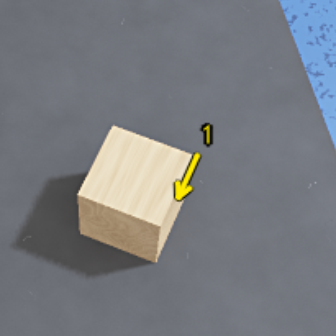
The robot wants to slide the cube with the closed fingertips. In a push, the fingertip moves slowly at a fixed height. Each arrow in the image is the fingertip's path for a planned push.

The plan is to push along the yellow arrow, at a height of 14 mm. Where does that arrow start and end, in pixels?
From [197, 155] to [178, 197]

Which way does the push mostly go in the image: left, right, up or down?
down

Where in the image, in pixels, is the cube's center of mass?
[134, 195]

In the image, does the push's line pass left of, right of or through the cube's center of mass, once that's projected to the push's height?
Right of it

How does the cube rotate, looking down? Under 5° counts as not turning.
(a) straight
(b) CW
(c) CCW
b
